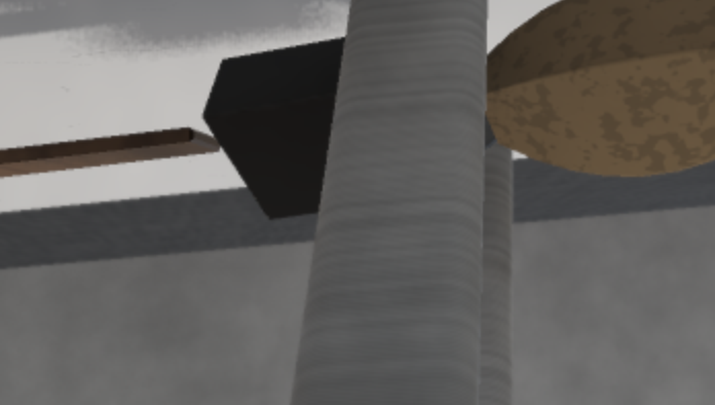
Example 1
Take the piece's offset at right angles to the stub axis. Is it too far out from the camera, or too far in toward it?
Too far in toward the camera, 1.4 mm.
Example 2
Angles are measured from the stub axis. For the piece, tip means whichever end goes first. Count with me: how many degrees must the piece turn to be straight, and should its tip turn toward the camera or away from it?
10 degrees, toward the camera.
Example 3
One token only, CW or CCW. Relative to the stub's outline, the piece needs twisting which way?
CCW
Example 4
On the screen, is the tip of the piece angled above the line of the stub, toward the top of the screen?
No
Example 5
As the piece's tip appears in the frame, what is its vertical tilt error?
Tip tilted down
